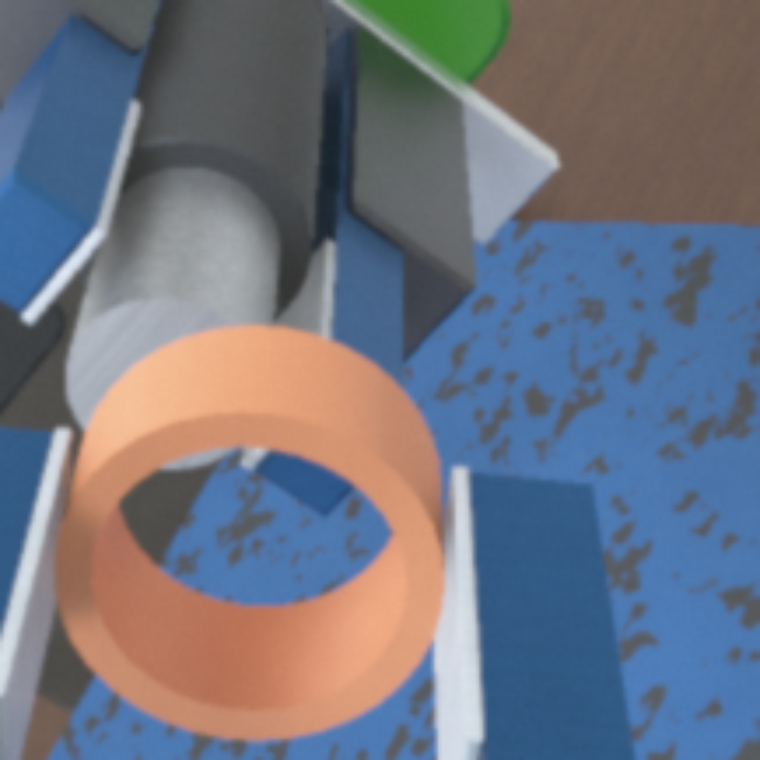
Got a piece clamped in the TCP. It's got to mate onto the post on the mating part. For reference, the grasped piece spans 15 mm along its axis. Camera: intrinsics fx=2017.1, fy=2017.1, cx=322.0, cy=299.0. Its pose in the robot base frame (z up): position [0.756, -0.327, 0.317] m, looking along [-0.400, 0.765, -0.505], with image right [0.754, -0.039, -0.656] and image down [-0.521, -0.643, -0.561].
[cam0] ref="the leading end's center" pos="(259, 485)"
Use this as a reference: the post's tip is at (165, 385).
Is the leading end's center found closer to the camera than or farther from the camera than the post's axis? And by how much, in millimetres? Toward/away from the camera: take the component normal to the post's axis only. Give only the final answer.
closer, 11 mm
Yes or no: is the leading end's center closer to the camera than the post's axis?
yes
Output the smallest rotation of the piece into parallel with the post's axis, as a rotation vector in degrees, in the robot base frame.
[2, 0, -2]
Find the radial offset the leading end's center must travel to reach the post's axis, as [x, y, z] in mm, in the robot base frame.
[-14.7, -0.9, 1.0]
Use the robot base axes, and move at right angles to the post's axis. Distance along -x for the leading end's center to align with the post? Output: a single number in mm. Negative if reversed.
15
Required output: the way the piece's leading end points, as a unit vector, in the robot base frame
[-0.10, 0.97, -0.23]
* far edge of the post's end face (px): (155, 467)
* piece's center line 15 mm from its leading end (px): (248, 581)
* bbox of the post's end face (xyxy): [65, 298, 265, 469]
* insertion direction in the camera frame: [0.03, -0.49, 0.87]
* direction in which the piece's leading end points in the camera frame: [0.03, -0.44, 0.90]
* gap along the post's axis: 31 mm
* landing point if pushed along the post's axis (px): (276, 312)
